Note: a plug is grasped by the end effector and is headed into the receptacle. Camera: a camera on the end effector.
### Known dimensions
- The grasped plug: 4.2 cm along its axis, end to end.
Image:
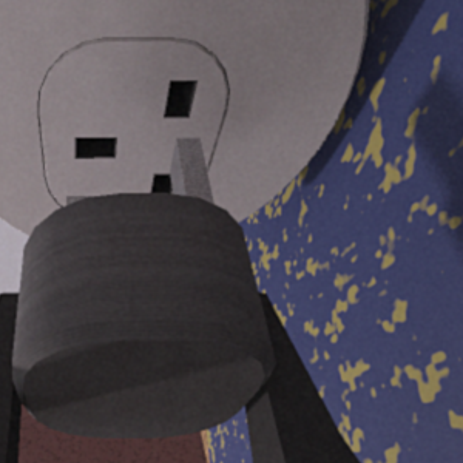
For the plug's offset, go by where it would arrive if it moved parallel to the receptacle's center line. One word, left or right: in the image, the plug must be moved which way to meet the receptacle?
right

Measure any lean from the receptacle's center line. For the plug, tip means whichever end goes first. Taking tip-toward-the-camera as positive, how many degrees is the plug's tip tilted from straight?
-2 degrees

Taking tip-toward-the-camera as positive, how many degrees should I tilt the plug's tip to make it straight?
2 degrees

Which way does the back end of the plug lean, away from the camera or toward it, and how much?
Toward the camera, 2 degrees.

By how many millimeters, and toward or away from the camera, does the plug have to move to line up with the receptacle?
3.5 mm away from the camera.

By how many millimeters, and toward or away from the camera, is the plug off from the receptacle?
3.5 mm toward the camera.

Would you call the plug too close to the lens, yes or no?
Yes
